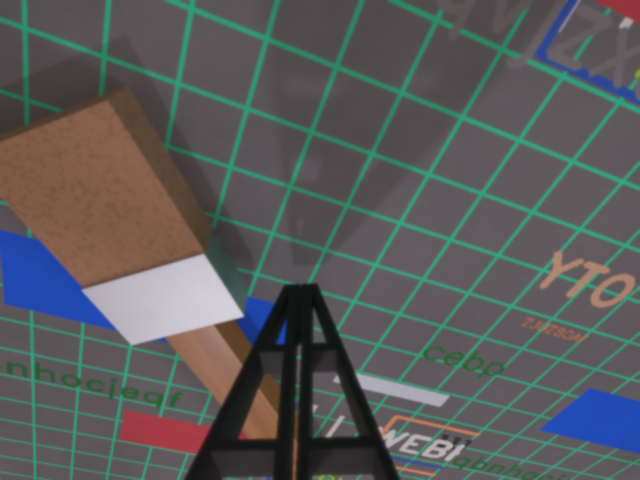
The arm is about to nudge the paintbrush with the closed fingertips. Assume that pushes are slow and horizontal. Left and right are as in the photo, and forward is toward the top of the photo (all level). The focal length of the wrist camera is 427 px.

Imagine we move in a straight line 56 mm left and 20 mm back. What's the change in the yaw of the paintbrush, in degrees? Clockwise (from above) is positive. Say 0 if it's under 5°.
-17

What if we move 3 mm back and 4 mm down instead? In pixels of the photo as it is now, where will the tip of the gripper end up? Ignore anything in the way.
(302, 289)

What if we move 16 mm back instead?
(302, 326)

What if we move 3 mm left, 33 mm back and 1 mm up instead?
(294, 360)
